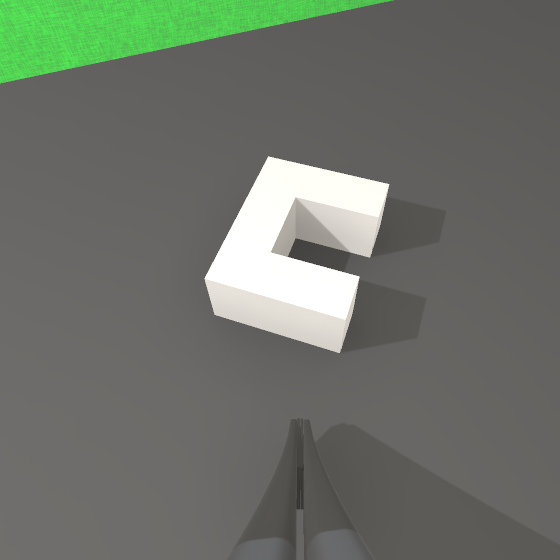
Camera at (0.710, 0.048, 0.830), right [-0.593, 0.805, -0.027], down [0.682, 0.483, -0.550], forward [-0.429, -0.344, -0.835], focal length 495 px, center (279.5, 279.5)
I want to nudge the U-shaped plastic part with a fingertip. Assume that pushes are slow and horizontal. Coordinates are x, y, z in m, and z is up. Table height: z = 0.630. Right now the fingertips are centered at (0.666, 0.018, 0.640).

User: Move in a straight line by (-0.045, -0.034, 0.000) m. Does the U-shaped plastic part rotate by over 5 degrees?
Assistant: No
